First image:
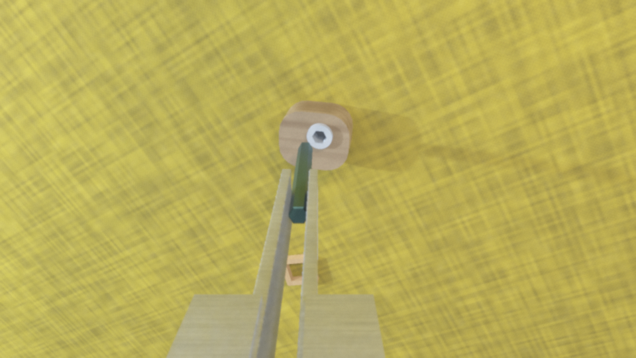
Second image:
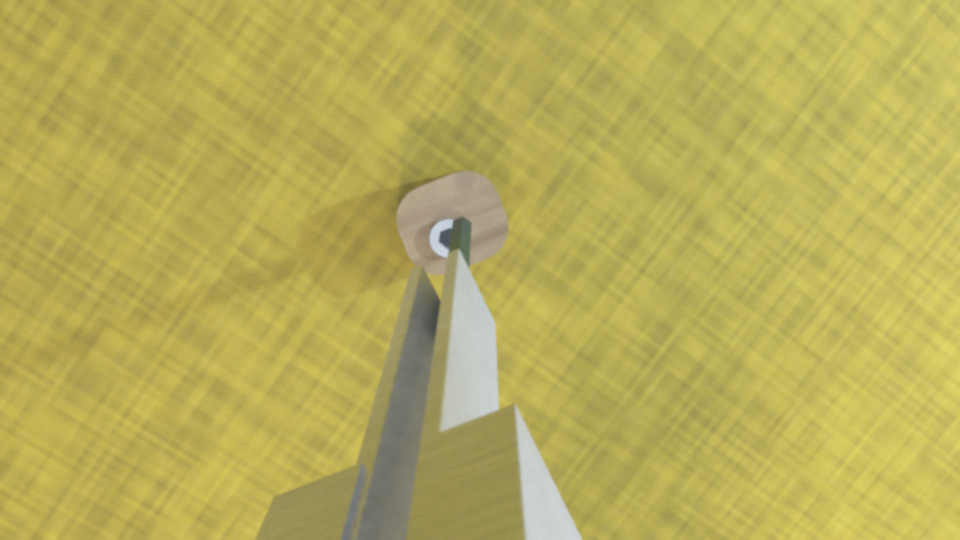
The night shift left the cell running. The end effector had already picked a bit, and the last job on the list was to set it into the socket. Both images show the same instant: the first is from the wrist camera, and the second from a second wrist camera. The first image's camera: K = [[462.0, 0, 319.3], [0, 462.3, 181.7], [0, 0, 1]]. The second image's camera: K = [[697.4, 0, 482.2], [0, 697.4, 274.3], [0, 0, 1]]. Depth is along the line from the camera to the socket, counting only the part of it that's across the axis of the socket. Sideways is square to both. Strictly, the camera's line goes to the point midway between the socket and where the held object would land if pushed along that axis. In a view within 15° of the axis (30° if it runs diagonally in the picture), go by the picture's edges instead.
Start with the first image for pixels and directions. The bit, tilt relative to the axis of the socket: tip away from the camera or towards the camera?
Away
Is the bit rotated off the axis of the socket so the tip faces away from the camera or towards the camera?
Away
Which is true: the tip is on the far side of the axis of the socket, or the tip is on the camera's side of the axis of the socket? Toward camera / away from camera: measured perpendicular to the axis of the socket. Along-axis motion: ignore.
Far side
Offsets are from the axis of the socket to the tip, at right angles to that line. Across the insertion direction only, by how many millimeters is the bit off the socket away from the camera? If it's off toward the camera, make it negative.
+4.6 mm
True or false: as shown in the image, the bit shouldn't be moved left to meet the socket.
True
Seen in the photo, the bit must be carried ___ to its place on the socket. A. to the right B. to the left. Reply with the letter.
A
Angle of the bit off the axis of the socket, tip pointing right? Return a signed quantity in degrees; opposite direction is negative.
-5
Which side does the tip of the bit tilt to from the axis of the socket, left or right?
Left
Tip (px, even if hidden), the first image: (305, 148)
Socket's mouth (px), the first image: (319, 137)
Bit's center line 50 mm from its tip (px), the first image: (301, 184)
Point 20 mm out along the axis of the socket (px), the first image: (312, 154)
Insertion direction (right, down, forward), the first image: [0.16, -0.47, 0.87]
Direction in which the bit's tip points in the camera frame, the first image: [0.00, -0.35, 0.94]
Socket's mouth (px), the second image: (448, 238)
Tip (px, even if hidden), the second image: (461, 226)
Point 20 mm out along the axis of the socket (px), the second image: (451, 245)
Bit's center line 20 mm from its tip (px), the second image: (459, 245)
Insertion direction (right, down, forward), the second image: [-0.09, -0.16, 0.98]
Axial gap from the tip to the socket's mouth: 8.1 mm
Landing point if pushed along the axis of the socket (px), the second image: (460, 224)
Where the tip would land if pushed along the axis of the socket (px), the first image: (308, 141)
